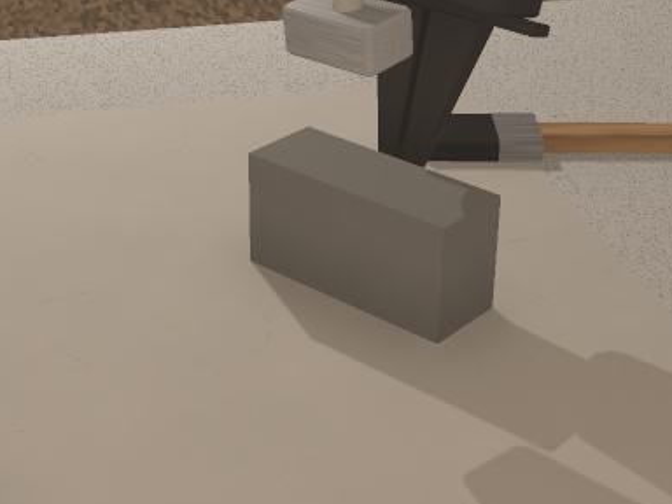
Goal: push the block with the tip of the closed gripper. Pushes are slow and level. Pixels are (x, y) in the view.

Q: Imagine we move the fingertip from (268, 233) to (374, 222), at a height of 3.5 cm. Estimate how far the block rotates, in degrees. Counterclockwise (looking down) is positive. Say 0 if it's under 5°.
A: 0
